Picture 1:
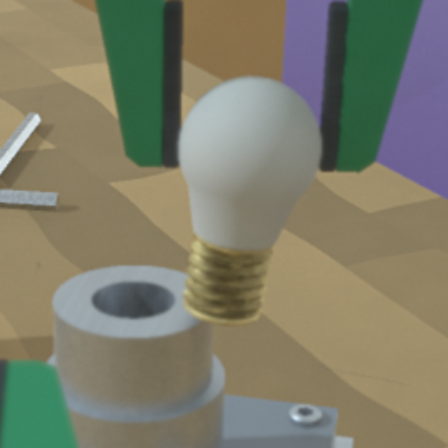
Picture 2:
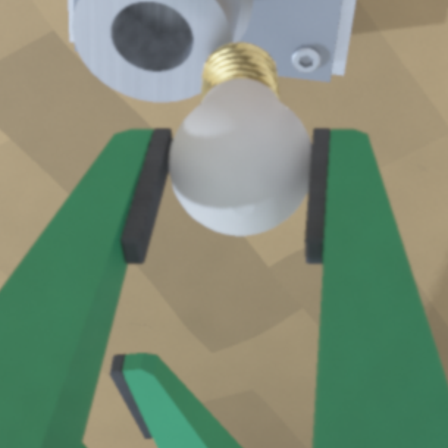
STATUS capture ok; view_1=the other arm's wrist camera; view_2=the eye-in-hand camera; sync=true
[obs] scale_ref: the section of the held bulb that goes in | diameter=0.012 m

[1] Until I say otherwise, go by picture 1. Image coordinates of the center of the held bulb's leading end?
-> [221, 309]
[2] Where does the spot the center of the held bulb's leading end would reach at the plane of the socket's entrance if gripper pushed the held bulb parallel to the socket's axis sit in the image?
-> [220, 319]
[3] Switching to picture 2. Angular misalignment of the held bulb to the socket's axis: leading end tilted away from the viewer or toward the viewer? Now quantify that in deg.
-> 5° away
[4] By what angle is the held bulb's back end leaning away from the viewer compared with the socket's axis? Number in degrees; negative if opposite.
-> -5
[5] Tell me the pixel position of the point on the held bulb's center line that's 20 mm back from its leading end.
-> [241, 143]
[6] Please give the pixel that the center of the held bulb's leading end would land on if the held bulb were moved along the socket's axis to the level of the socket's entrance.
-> [240, 67]
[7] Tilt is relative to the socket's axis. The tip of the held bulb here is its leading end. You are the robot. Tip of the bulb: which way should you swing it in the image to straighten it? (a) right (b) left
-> a
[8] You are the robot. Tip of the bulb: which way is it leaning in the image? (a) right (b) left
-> b
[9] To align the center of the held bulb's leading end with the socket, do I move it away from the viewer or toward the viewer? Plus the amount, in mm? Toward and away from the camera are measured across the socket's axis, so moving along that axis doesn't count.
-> 1 mm toward
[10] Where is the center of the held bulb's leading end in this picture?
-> [239, 73]
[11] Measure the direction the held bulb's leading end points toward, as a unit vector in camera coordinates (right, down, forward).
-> [-0.13, -0.52, 0.85]
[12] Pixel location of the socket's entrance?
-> [152, 37]
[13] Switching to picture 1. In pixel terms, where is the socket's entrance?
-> [133, 299]
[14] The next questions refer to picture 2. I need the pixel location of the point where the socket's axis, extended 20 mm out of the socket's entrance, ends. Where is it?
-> [125, 111]
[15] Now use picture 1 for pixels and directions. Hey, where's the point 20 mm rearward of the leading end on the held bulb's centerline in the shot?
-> [243, 180]
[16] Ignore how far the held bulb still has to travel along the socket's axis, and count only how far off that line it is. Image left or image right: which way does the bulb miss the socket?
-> Image right
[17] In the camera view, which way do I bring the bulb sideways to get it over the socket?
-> To the left
